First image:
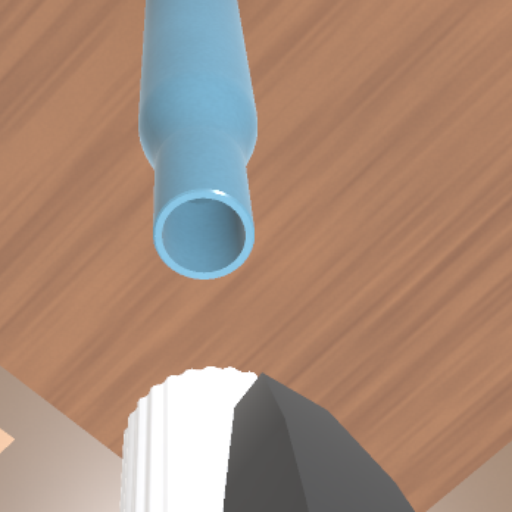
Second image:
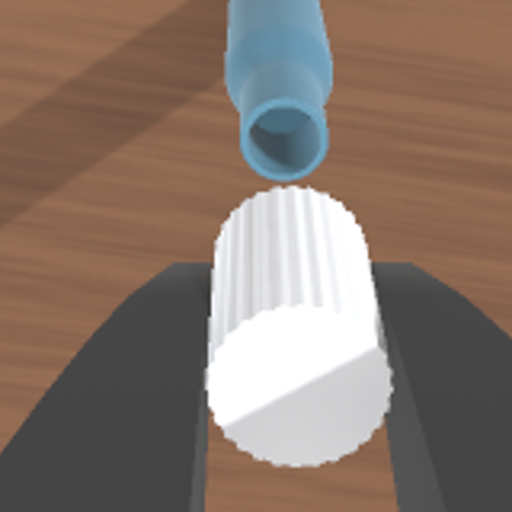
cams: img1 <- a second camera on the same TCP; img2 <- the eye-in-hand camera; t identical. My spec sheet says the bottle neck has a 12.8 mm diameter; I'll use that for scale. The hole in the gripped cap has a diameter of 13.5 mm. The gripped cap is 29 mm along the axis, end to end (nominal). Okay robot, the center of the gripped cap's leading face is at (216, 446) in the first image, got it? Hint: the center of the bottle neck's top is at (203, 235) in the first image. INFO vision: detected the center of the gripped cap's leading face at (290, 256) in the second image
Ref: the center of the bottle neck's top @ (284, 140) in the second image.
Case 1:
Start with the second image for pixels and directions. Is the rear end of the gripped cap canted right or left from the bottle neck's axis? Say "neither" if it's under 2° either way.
neither
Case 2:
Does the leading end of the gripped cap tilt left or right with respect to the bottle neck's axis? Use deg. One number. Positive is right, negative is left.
0.1
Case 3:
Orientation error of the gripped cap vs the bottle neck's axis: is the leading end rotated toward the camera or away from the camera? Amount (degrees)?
away, 0.1°
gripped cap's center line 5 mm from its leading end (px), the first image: (218, 485)
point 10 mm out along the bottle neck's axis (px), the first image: (206, 279)
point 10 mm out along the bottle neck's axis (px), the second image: (286, 166)
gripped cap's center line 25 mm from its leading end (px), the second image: (298, 367)
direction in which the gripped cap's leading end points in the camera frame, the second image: [0.00, -0.33, 0.94]
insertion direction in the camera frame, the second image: [0.00, -0.33, 0.94]
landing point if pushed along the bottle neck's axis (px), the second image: (282, 141)
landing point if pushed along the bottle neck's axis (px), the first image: (204, 234)
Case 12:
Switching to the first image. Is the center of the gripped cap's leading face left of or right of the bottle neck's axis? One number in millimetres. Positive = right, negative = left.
0.1
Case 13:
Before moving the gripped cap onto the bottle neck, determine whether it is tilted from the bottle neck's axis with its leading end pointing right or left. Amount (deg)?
left, 0.1°
